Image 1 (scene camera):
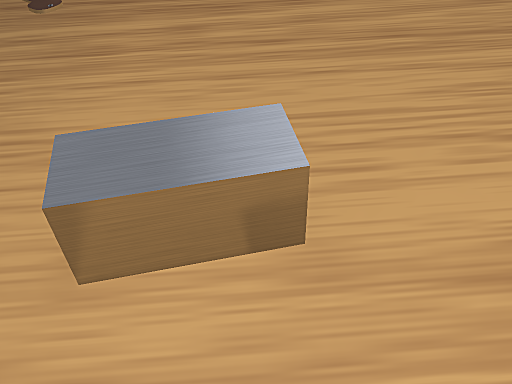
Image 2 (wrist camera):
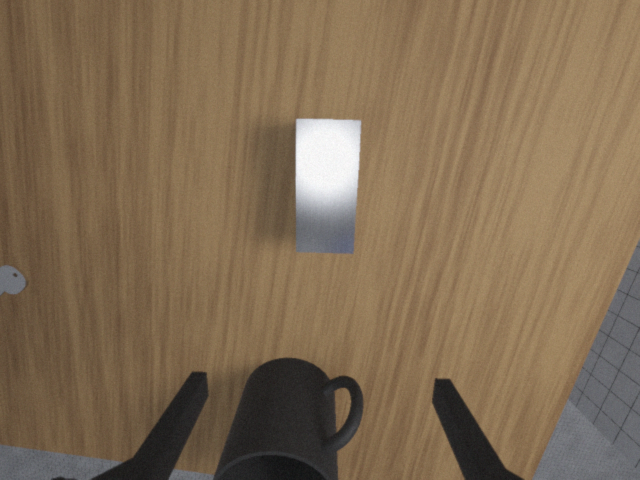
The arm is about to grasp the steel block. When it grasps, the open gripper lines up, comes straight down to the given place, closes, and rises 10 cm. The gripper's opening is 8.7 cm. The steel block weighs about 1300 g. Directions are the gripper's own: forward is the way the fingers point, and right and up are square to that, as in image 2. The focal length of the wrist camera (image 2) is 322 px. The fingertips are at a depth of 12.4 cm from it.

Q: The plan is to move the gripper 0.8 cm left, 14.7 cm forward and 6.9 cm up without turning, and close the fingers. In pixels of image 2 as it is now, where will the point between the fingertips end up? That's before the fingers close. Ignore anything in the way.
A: [314, 177]

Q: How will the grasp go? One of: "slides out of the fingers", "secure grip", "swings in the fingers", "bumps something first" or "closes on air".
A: secure grip
